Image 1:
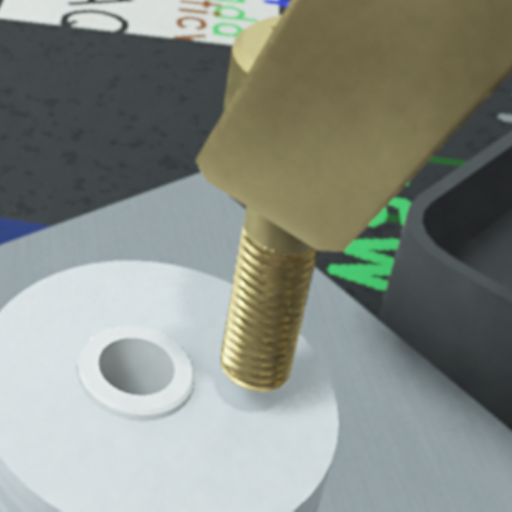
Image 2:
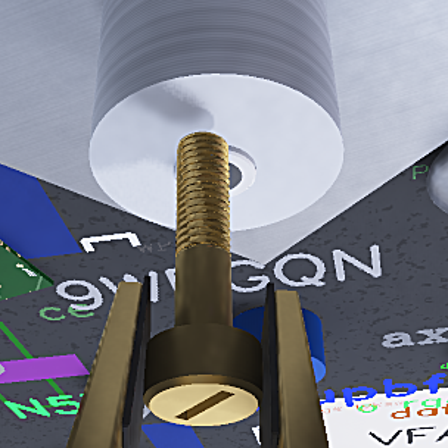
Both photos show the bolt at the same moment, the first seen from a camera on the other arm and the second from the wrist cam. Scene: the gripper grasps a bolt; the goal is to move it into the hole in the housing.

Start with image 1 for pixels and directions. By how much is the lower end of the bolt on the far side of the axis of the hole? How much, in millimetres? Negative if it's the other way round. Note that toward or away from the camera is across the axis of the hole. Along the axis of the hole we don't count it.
-0.1
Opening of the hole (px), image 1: (136, 365)
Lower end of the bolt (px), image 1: (254, 366)
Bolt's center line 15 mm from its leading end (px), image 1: (274, 267)
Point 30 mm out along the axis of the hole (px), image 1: (159, 162)
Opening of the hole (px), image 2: (215, 176)
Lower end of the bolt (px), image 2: (202, 146)
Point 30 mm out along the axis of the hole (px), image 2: (217, 338)
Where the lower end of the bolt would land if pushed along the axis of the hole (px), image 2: (202, 126)
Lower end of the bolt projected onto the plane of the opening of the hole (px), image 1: (249, 391)
